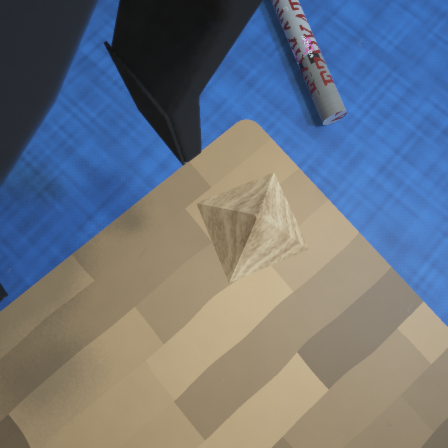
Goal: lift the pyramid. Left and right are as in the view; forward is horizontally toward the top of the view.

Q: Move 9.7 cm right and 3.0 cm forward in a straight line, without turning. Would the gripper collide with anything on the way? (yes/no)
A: no
